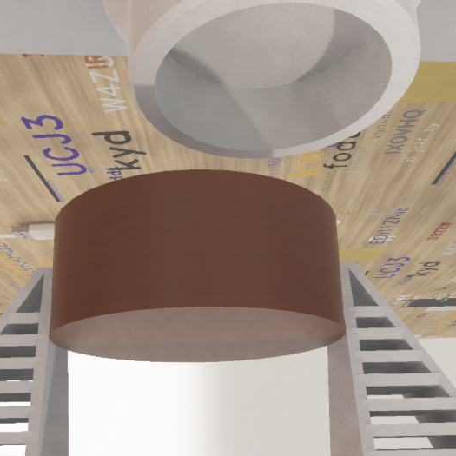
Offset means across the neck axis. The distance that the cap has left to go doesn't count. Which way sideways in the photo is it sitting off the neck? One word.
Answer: left

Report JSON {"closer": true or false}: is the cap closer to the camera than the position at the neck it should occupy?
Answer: {"closer": false}
